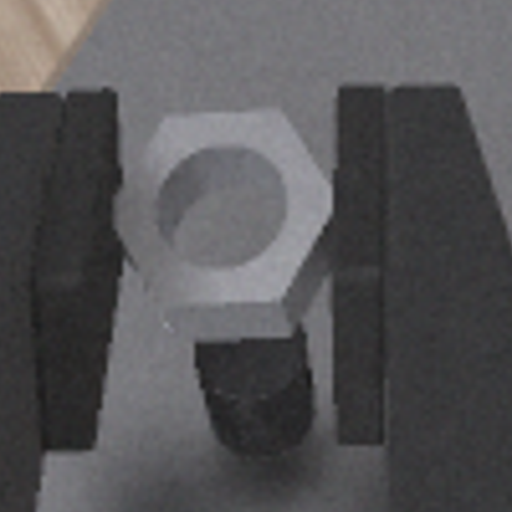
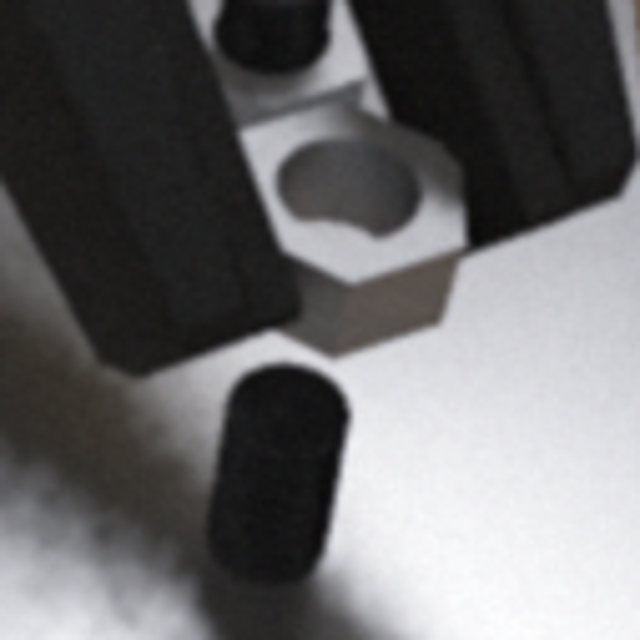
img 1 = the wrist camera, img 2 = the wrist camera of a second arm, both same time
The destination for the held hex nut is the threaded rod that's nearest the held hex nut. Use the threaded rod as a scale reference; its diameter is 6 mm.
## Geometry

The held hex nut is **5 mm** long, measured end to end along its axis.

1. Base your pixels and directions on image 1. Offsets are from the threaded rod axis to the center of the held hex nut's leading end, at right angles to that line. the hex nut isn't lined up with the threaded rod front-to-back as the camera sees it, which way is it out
back, away from the camera

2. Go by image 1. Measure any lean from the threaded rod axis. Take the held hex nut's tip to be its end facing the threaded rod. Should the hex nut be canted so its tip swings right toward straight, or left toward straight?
Left

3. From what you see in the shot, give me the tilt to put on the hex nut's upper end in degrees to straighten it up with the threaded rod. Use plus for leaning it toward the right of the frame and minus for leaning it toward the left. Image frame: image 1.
3°
